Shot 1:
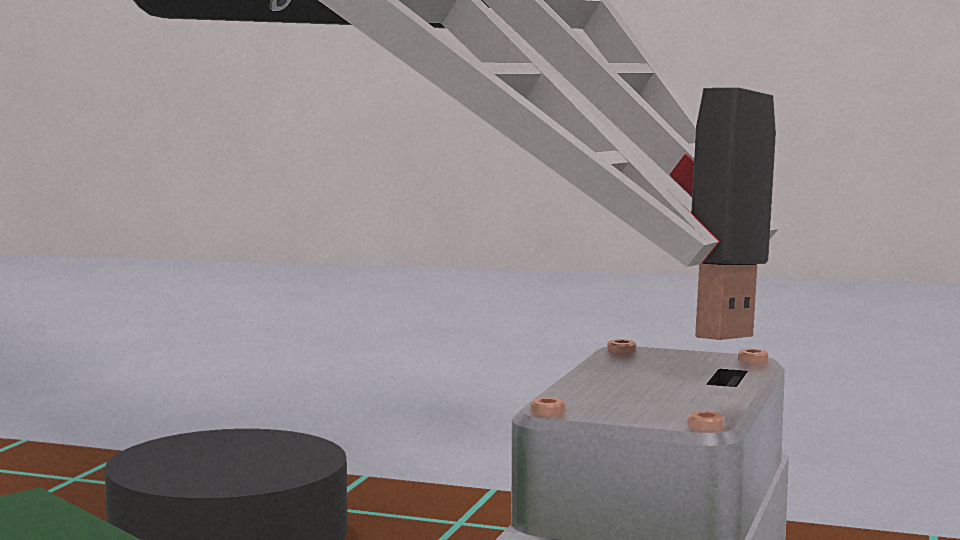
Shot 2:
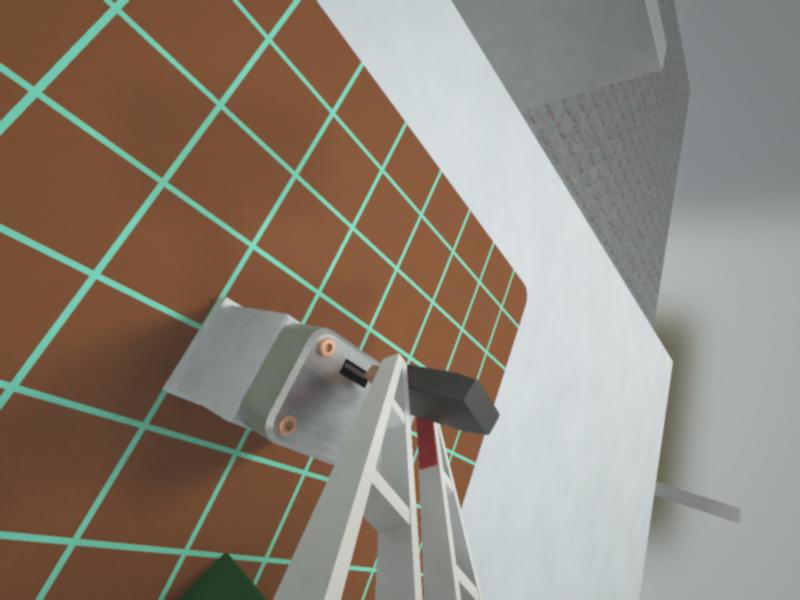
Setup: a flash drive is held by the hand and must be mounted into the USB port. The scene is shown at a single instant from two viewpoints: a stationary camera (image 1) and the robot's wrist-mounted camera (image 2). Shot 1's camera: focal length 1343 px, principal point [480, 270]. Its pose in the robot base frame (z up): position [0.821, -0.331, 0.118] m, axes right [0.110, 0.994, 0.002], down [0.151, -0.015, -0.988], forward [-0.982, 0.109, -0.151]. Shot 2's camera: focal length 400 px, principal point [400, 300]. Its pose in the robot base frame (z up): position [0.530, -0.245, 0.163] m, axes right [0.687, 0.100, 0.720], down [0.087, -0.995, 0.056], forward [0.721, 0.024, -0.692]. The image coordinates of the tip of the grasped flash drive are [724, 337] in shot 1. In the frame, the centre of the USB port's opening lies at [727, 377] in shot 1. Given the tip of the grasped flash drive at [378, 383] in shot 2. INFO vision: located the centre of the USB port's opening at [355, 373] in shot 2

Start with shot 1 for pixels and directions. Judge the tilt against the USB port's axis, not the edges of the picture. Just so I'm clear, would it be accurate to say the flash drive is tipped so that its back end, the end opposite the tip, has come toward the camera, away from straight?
No
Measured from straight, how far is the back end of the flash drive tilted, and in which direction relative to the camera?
7°, away from the camera
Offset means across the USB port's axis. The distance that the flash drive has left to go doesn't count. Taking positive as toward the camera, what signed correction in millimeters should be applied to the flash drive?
-3.4 mm
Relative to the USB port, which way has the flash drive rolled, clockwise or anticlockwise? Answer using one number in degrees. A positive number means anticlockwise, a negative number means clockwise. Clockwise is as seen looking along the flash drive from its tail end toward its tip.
-18
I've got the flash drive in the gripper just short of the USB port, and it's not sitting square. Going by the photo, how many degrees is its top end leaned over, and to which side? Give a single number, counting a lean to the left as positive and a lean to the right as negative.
-2°
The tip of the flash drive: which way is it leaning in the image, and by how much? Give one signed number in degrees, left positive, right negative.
2°
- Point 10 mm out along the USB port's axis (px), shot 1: [729, 317]
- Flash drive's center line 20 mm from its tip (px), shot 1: [731, 212]
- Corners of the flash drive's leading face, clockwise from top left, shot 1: [694, 337], [728, 334], [753, 336], [719, 340]
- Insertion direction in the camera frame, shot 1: [0.00, 0.99, 0.15]
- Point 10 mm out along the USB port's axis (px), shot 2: [377, 379]
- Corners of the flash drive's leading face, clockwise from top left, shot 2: [372, 364], [392, 390], [384, 401], [363, 375]
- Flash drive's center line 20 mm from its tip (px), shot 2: [424, 393]
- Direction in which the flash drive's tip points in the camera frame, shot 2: [-0.65, 0.01, 0.76]
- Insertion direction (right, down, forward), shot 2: [-0.72, -0.06, 0.69]
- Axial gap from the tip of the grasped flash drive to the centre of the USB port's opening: 7.4 mm
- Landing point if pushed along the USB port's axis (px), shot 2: [362, 378]
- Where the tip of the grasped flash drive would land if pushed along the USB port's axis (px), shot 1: [723, 382]
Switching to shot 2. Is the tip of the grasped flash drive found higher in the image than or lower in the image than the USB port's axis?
Lower
